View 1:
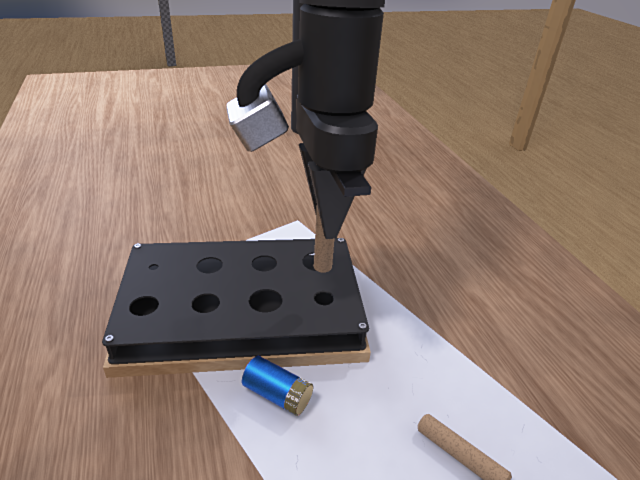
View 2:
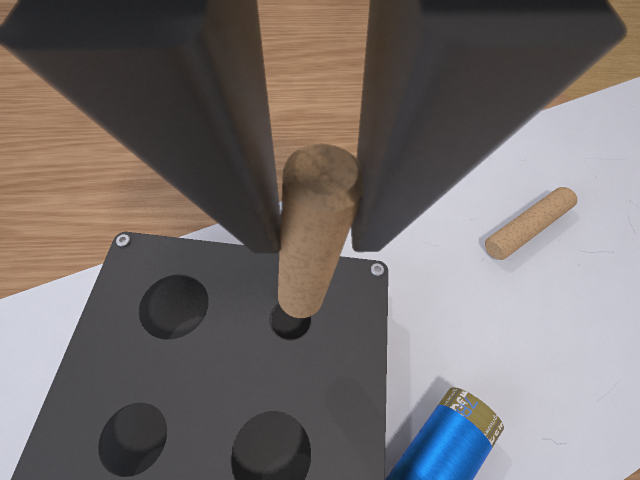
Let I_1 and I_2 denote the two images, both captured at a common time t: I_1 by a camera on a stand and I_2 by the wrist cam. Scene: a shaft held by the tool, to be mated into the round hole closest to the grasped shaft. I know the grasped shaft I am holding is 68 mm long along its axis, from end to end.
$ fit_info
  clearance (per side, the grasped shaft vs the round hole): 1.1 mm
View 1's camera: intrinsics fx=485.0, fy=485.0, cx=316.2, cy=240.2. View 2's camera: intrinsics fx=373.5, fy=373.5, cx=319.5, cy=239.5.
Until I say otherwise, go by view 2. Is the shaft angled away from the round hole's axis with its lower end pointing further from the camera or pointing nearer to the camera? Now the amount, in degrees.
1 deg further
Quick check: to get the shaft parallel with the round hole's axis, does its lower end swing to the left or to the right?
right
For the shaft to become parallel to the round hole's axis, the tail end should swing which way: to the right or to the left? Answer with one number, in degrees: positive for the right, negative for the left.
-4
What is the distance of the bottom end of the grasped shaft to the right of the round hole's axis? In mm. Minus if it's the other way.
4
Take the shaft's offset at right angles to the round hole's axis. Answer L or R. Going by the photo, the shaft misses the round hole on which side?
R
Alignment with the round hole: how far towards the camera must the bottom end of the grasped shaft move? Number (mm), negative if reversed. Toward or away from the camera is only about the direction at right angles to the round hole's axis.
-4
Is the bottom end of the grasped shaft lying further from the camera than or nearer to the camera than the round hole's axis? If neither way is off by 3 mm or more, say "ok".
nearer
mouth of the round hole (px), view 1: [324, 297]
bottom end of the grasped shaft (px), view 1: [322, 267]
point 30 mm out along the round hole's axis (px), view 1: [325, 271]
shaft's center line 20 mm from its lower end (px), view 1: [324, 249]
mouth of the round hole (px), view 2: [291, 319]
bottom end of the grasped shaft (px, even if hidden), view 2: [300, 297]
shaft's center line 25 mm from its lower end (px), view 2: [306, 268]
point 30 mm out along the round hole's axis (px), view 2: [289, 294]
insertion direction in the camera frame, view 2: [-0.05, 0.48, 0.88]
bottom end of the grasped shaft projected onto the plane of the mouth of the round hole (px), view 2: [300, 328]
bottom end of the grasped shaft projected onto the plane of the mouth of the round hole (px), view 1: [320, 301]
